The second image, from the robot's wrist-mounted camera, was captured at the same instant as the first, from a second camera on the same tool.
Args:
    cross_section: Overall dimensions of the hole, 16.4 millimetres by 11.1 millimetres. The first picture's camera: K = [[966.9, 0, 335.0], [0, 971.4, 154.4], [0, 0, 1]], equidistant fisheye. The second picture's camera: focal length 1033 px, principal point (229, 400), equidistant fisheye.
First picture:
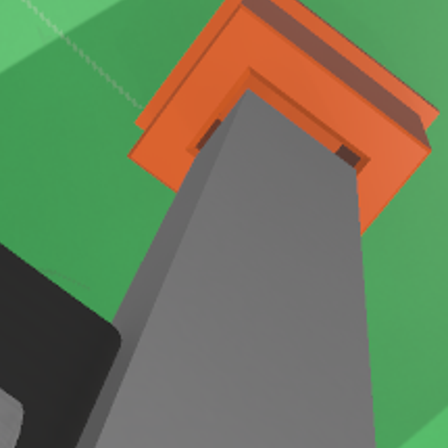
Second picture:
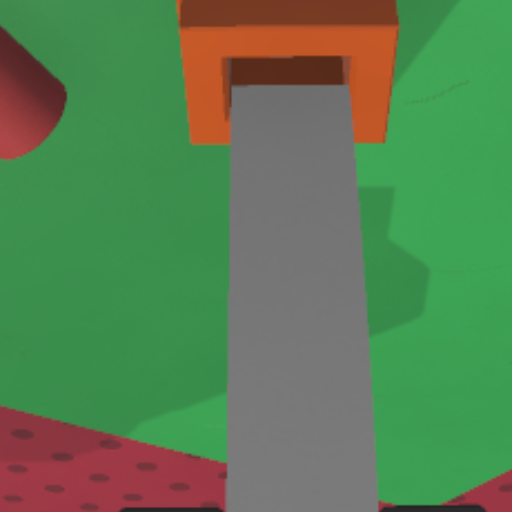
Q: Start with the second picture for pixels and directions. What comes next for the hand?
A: It's lined up and straight, so slide it straight in.
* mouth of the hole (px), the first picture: (277, 154)
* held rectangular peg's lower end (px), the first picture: (275, 162)
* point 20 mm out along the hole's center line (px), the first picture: (265, 209)
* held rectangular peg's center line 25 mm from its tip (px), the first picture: (259, 239)
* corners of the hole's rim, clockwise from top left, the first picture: (249, 75), (361, 160), (304, 230), (194, 148)
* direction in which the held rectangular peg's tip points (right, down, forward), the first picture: [0.00, -0.26, 0.96]
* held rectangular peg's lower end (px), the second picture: (289, 109)
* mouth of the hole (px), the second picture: (289, 89)
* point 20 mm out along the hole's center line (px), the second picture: (293, 204)
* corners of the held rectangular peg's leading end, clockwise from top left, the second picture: (231, 83), (349, 83), (345, 134), (233, 135)
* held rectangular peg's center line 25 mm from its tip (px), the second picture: (294, 261)
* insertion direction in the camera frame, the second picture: [0.01, -0.89, 0.46]
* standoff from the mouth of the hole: 3.7 mm
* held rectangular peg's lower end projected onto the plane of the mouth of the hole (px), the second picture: (289, 89)
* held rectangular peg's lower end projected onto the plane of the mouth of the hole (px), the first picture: (277, 154)
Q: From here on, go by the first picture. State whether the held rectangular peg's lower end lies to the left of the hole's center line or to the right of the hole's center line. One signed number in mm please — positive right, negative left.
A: 0.0
